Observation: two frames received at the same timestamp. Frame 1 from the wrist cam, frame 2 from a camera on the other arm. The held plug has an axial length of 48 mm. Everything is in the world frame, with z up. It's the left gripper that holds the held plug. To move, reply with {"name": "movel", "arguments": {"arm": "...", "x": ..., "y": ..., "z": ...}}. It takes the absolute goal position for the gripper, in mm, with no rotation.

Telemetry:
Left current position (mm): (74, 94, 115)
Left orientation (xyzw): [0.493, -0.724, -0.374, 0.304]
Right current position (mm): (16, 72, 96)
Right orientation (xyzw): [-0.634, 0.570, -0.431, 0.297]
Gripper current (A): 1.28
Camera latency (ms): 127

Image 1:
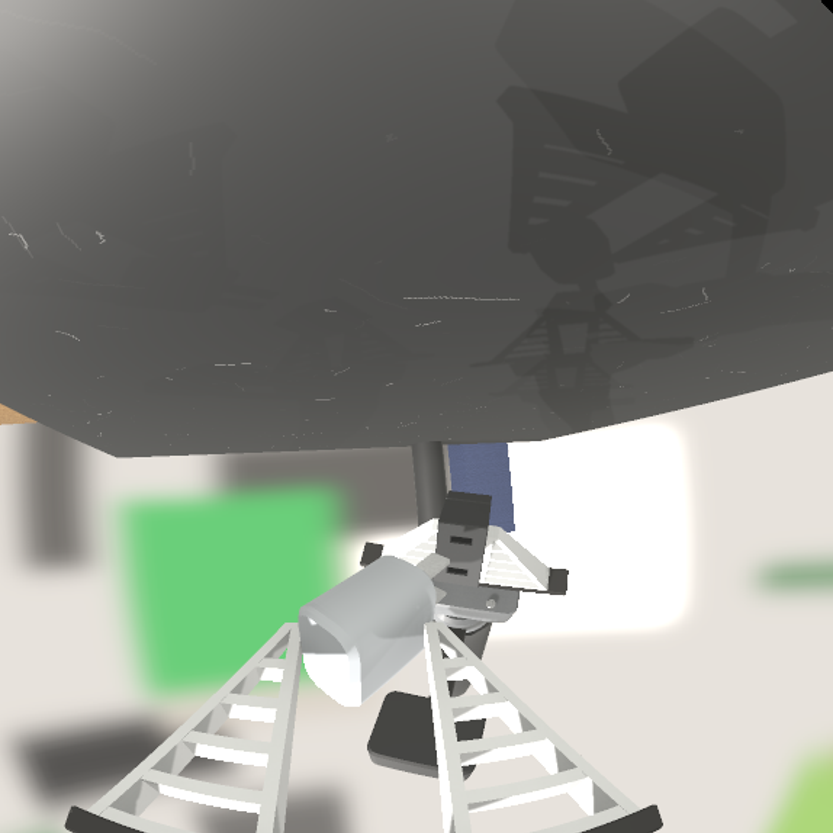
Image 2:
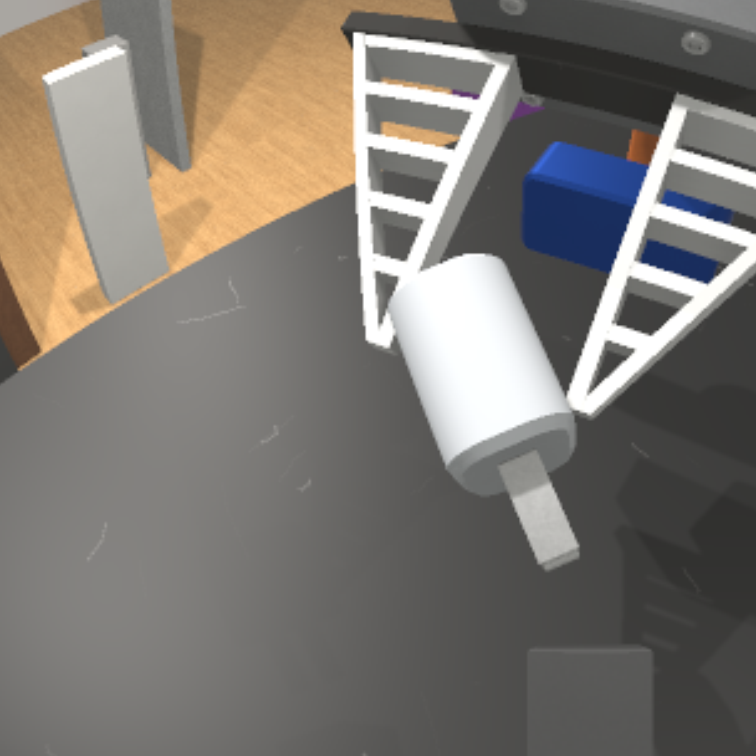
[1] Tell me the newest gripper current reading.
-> 1.28 A
